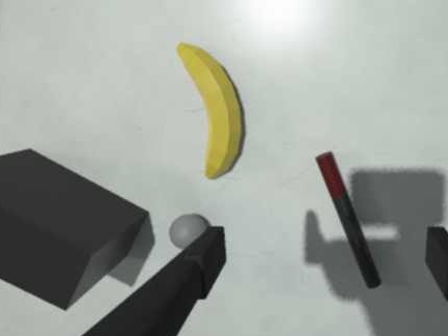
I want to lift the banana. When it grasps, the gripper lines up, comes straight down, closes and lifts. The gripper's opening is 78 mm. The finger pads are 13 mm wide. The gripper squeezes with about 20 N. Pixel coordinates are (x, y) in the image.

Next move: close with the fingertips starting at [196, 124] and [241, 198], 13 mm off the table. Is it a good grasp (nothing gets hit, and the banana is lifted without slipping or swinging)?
No
